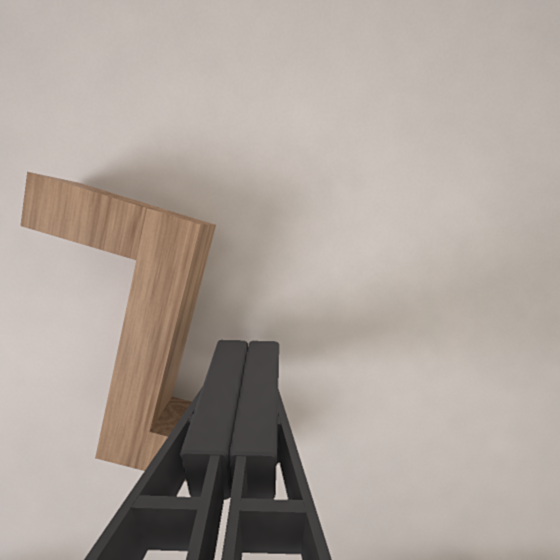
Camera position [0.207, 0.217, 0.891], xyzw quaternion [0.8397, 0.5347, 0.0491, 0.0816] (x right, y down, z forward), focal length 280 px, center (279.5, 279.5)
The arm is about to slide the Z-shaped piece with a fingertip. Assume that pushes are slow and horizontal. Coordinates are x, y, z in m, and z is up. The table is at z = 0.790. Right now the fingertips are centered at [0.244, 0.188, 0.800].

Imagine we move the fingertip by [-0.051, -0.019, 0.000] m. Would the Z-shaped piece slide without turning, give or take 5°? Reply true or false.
false
